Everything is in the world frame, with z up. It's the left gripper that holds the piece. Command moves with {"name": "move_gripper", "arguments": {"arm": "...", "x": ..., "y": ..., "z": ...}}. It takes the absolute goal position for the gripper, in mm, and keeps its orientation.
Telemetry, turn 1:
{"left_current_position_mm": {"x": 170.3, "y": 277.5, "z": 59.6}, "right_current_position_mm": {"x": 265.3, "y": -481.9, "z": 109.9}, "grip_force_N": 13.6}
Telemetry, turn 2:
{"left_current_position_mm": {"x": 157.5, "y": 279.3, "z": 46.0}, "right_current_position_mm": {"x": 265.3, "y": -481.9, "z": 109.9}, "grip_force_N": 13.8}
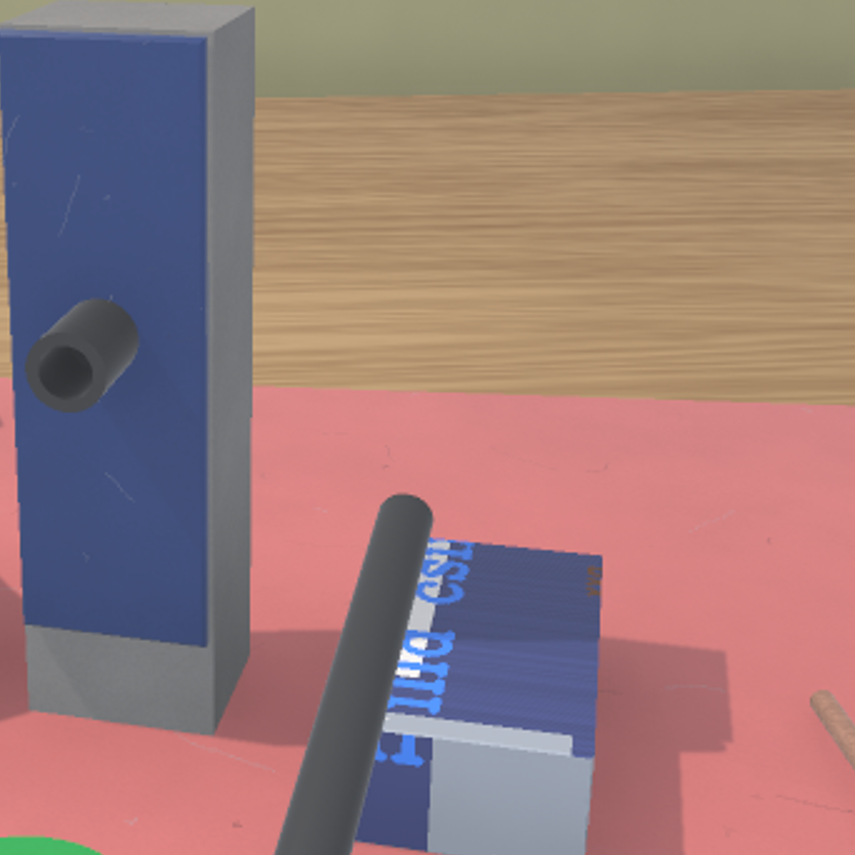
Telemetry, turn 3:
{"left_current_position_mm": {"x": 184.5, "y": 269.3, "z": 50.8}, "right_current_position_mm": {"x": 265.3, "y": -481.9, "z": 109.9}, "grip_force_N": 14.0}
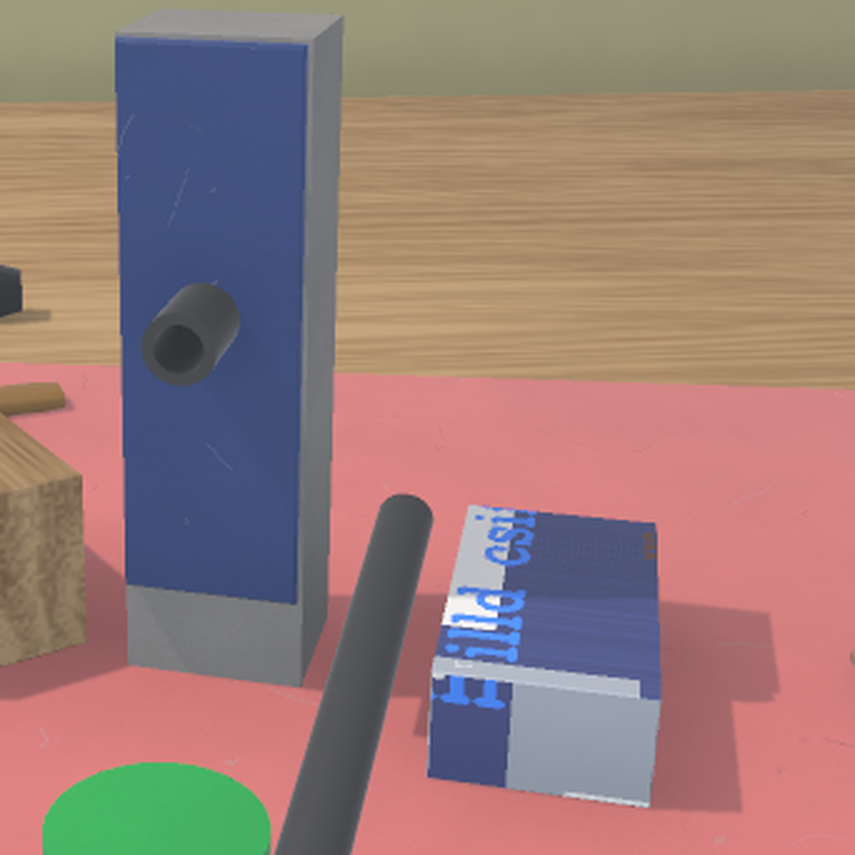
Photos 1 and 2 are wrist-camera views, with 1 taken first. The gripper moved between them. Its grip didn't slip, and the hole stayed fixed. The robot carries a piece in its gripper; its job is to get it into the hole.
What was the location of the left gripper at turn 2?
{"x": 157.5, "y": 279.3, "z": 46.0}
